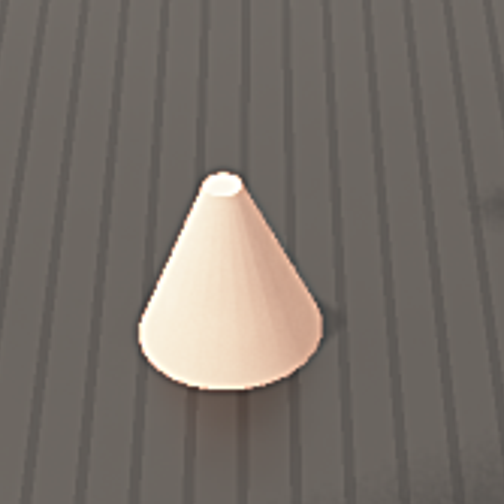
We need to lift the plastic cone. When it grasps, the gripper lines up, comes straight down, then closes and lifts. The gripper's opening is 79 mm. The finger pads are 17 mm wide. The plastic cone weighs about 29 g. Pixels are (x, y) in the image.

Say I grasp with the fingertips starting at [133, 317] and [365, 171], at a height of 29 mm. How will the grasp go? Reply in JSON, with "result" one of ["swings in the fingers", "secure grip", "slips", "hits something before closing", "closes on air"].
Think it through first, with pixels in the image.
Way in: clear.
The fingers overlap it by 16 mm from their tips.
Width at the pads: 21 mm
Once gripped, the pads press on it about 20° from head-on.
Weight: about 29 g
Center of mass: [228, 286], 4 mm horizontally from the middle of where it's gripped
The pads can hold that.
Answer: {"result": "secure grip"}
